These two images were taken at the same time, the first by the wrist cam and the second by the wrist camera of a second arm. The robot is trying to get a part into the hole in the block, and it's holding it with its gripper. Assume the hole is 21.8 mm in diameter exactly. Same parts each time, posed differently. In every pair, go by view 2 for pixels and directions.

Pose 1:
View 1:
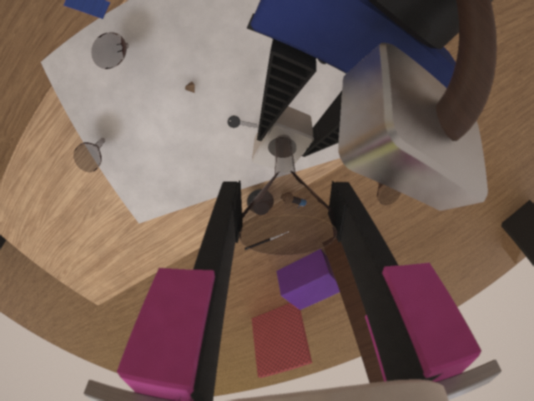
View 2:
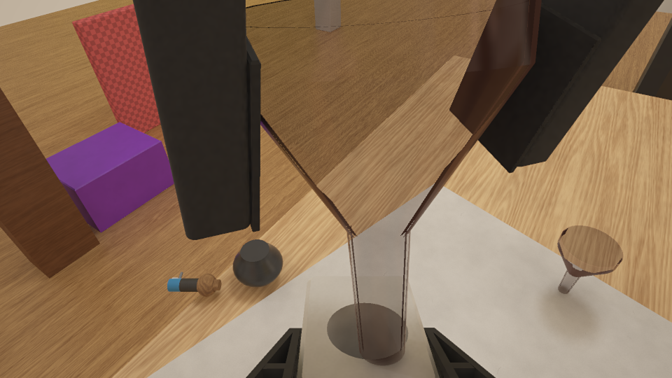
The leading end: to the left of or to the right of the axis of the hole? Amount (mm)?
Right, 4.0 mm

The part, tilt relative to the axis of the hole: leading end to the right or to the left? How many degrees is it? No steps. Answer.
Right, 4.0°

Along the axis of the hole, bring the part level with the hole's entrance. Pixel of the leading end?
[381, 350]

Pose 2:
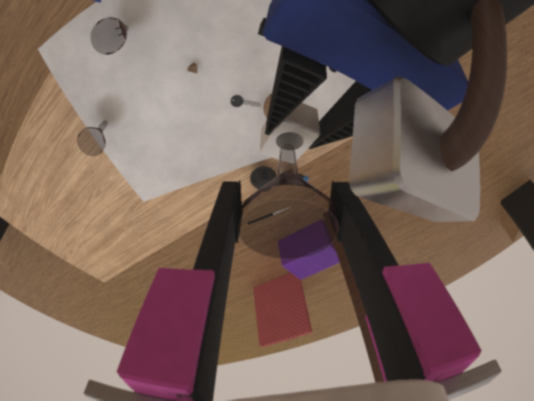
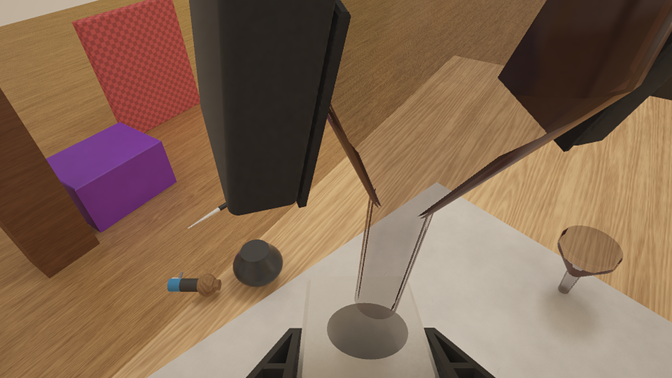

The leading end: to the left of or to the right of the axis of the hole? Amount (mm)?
Right, 2.0 mm

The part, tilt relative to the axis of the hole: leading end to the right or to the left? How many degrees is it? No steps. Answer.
Left, 7.7°

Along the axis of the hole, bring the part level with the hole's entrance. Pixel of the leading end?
[374, 329]

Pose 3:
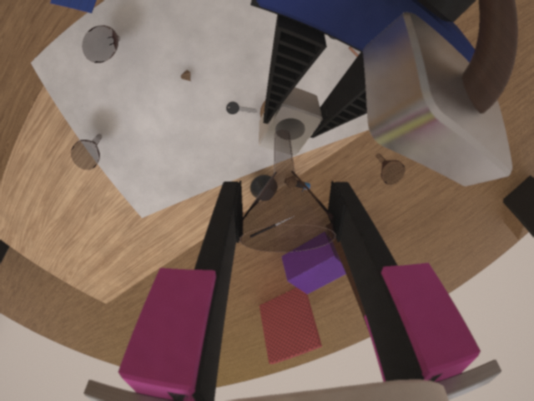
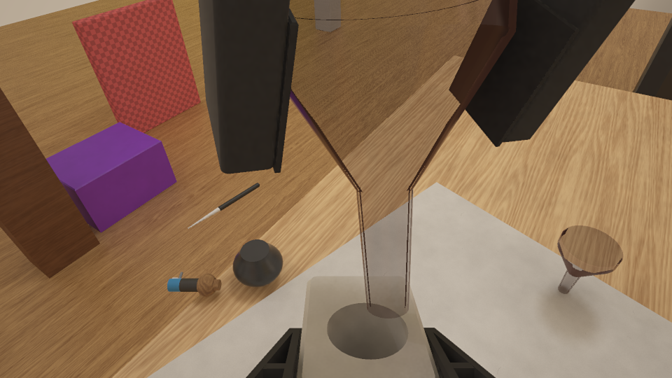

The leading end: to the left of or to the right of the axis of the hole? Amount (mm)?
Right, 5.2 mm

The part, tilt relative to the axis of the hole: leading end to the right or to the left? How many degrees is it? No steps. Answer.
Right, 4.4°

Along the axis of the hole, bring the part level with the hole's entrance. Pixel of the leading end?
[386, 322]

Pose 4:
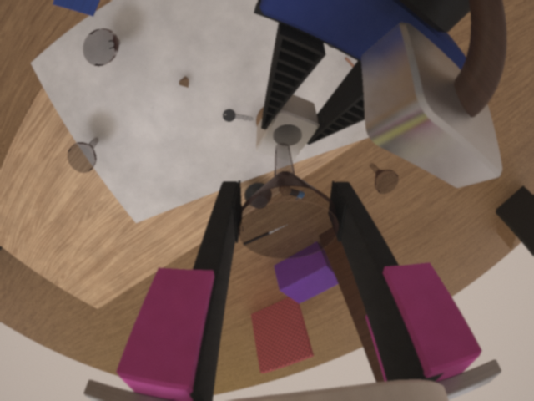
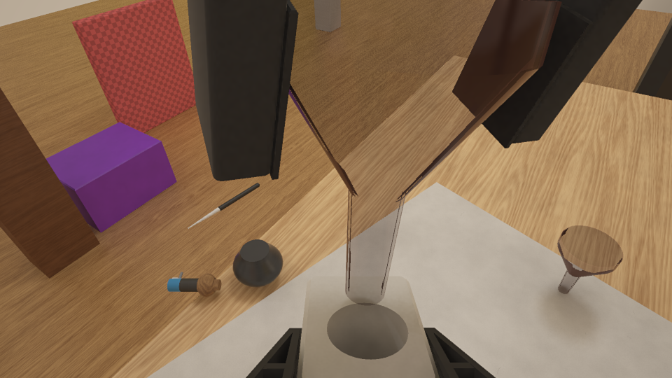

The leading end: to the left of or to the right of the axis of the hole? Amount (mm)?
Left, 1.1 mm

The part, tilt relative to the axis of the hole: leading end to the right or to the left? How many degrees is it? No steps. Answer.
Left, 3.7°

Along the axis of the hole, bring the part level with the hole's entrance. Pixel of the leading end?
[364, 306]

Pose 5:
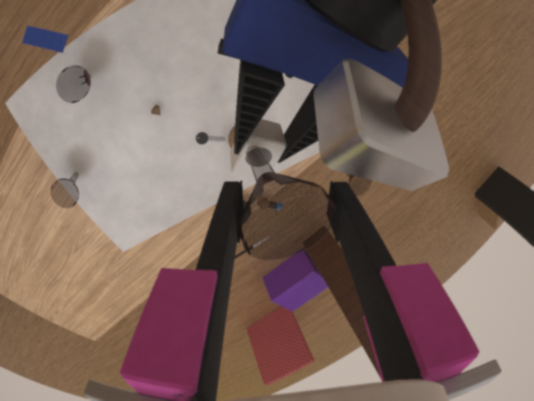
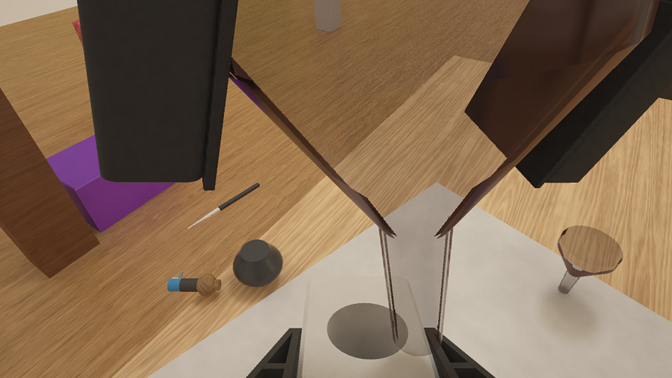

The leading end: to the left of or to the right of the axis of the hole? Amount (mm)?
Right, 12.4 mm

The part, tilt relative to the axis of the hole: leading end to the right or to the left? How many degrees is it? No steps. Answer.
Right, 5.1°

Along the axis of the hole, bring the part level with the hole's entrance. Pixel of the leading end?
[414, 361]
